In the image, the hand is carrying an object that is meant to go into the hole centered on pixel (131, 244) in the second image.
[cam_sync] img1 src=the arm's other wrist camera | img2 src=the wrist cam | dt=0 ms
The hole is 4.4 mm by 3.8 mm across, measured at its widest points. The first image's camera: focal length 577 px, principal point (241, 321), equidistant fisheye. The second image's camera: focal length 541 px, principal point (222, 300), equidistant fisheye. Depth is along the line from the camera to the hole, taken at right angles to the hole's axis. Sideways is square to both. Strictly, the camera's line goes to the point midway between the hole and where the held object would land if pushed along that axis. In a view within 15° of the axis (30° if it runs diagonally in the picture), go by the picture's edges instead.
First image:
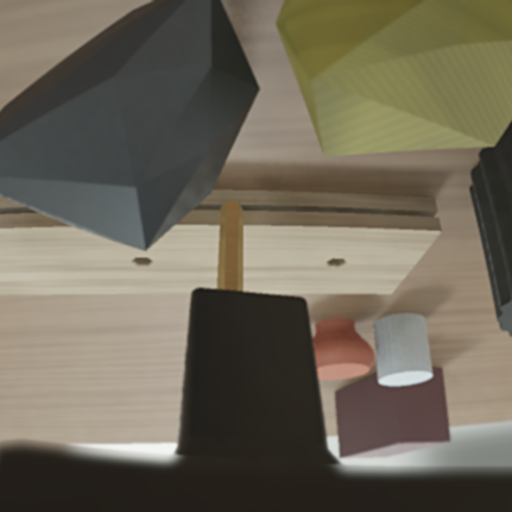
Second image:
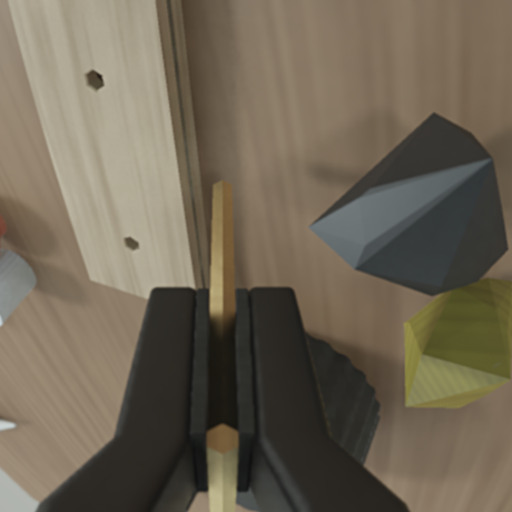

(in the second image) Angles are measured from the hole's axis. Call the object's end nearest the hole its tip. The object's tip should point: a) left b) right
b
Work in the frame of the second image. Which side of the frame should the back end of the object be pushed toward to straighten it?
Left
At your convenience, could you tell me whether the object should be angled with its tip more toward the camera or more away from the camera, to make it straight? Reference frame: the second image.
Toward
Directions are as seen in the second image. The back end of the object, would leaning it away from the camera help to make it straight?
Yes
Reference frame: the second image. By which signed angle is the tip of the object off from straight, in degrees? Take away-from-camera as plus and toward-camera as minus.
+18.6°
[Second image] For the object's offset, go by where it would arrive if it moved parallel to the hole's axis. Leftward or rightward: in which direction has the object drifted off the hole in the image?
Rightward
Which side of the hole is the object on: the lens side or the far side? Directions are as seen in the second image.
the lens side
